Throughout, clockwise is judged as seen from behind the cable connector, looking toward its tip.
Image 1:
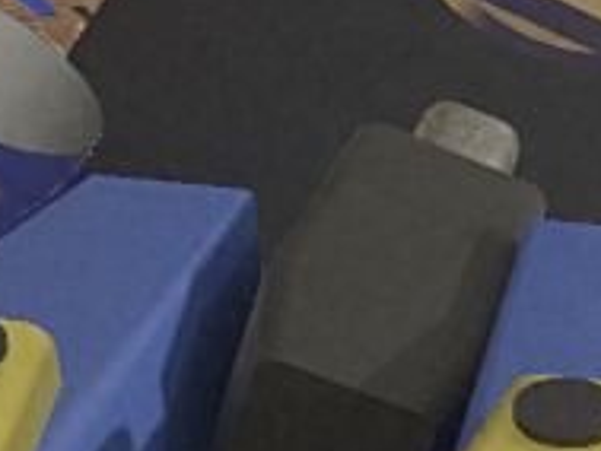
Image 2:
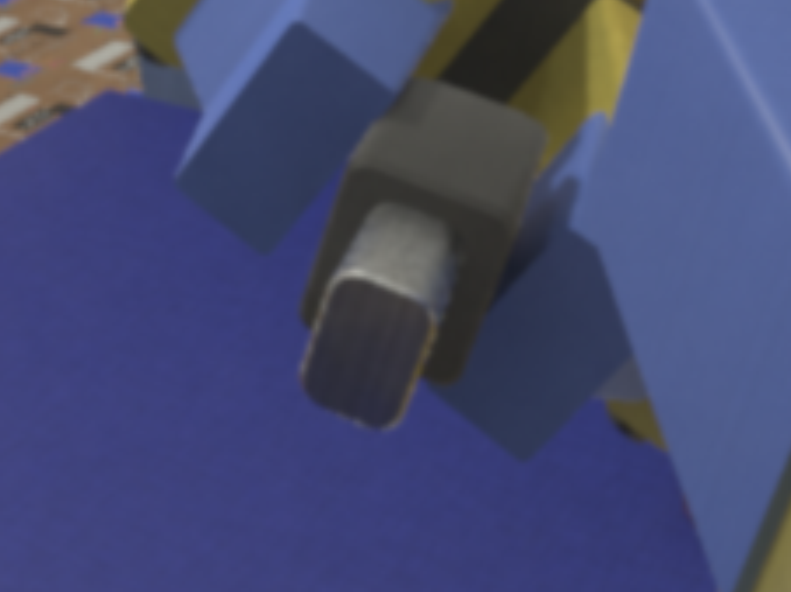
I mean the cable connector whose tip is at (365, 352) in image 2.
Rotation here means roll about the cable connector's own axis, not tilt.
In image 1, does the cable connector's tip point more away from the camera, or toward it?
Away
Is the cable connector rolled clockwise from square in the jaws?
Yes
